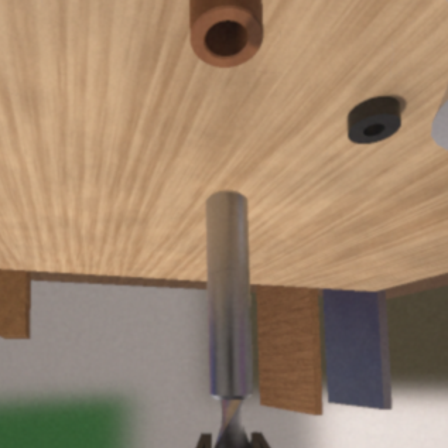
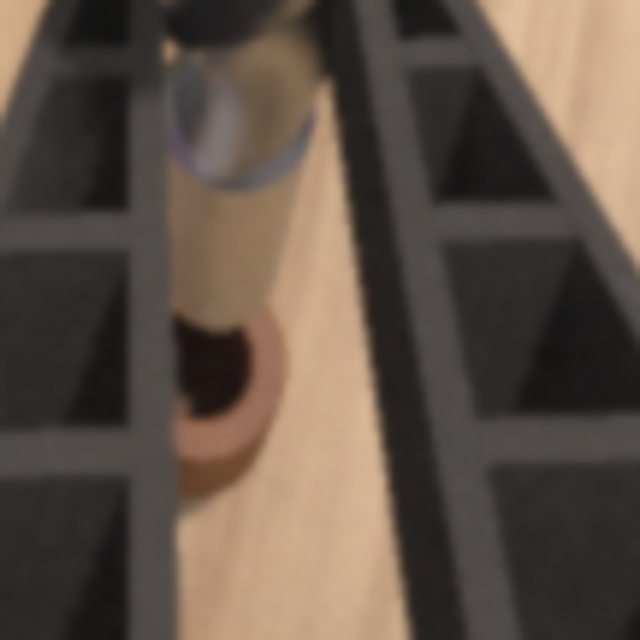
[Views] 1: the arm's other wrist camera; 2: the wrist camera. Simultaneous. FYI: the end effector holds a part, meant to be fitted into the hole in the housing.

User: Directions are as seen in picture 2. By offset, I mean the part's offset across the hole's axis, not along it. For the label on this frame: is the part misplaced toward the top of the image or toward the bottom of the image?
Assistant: Top
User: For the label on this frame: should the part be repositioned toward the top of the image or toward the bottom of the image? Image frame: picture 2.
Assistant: Bottom
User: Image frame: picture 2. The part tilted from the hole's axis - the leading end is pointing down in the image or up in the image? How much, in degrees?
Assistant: 0°
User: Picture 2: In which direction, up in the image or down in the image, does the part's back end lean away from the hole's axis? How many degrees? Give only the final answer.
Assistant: 0°
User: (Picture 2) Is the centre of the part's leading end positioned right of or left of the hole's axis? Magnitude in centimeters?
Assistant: right, 0.09 cm
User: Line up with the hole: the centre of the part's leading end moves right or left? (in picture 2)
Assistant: left
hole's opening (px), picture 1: [226, 40]
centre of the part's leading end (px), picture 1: [226, 197]
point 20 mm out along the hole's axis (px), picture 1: [228, 114]
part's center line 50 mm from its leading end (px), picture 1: [231, 395]
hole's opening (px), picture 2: [201, 360]
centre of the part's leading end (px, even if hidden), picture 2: [218, 263]
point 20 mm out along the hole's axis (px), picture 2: [204, 329]
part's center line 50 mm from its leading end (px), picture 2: [236, 104]
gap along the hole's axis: 4.11 cm
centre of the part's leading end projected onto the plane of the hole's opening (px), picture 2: [209, 339]
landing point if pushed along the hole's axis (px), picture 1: [222, 47]
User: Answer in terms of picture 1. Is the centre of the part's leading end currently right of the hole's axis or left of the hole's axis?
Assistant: left
